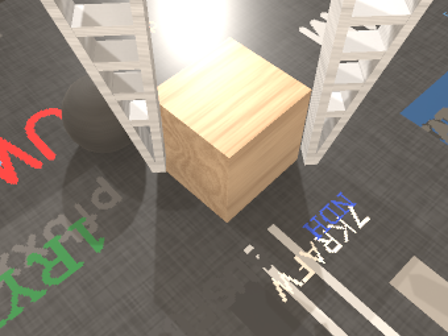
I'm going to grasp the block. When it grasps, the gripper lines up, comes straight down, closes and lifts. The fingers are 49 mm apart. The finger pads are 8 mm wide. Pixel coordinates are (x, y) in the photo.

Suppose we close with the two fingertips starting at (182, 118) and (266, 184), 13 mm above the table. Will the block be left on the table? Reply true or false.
false
